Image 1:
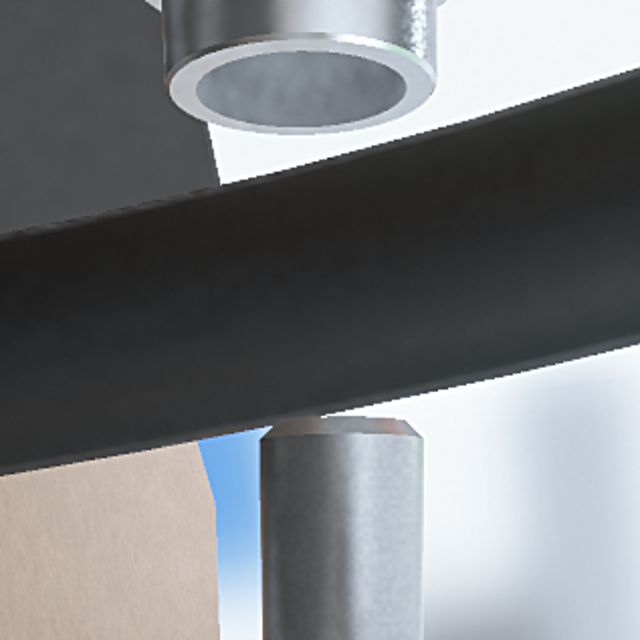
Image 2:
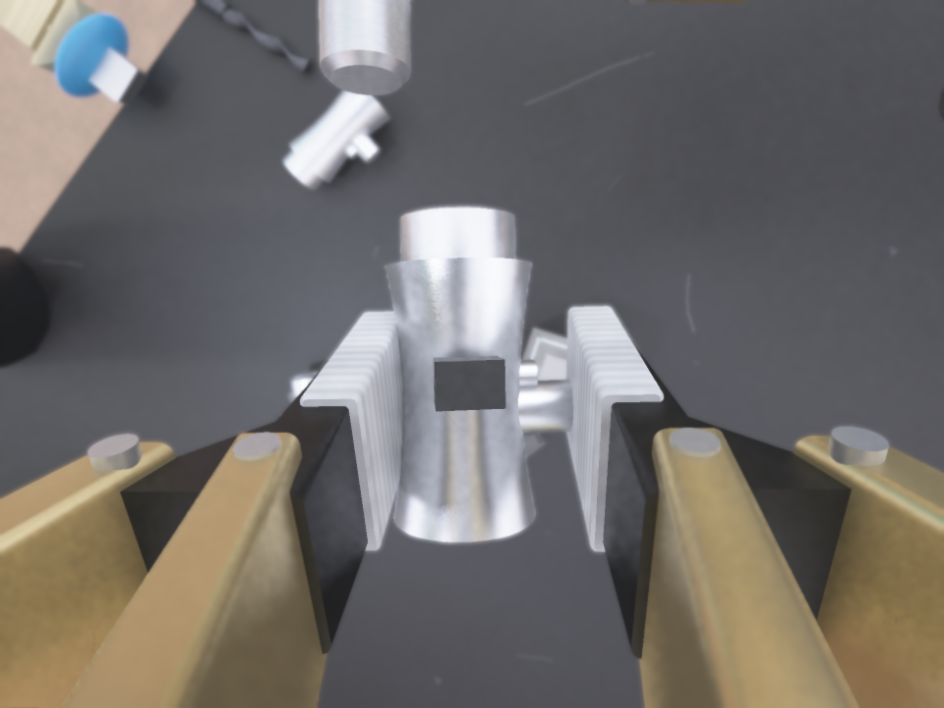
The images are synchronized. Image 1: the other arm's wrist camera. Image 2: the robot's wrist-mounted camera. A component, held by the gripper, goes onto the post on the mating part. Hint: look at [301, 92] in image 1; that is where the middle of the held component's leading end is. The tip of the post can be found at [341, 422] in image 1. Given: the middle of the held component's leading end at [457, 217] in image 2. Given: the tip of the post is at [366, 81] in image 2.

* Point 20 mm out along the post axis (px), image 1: [340, 182]
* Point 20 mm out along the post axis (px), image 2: [368, 204]
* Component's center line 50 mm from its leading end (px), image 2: [464, 504]
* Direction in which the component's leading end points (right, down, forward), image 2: [-0.02, -1.00, -0.07]
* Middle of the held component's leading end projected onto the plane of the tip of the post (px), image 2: [456, 85]
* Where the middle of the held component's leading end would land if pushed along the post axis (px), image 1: [304, 404]
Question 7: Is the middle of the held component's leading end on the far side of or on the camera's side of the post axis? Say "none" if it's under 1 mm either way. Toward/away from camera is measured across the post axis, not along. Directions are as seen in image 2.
none
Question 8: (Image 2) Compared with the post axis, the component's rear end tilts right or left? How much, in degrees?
Right, 1°
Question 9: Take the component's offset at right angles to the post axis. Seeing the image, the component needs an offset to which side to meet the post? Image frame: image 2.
The left
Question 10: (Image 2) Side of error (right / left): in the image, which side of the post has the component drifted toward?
Right
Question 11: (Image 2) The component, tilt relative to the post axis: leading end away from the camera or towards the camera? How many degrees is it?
Towards, 1°
